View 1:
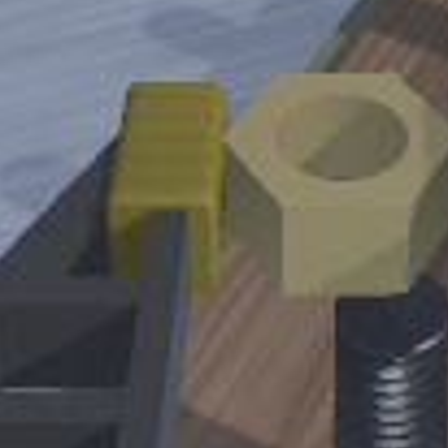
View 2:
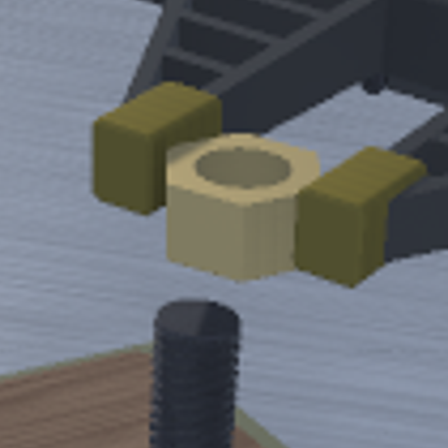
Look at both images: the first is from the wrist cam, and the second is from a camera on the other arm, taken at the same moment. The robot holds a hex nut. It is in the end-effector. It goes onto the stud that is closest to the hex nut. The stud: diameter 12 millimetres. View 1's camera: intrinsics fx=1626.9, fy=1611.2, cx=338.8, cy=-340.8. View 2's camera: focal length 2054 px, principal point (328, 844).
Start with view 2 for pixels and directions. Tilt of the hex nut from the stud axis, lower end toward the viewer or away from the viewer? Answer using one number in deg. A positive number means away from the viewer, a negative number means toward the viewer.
1.0

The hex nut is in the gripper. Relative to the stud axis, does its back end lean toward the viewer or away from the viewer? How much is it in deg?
toward, 1.0°

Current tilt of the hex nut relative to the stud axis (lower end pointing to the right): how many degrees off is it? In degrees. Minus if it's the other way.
2.1

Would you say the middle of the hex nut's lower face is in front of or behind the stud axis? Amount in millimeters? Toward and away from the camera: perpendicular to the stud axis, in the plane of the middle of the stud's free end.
in front, 2.2 mm
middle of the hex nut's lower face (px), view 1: (338, 222)
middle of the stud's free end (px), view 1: (393, 306)
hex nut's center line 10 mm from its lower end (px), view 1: (341, 137)
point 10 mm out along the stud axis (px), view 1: (395, 228)
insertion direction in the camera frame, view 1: [0.00, 0.91, 0.41]
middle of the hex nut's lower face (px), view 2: (241, 244)
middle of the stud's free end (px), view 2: (198, 317)
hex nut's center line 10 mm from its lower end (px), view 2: (243, 169)
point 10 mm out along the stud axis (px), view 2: (202, 245)
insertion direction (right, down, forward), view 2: [-0.09, 0.76, 0.64]
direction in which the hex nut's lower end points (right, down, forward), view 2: [-0.06, 0.76, 0.65]
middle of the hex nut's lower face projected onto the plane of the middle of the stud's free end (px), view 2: (235, 327)
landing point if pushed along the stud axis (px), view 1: (338, 312)
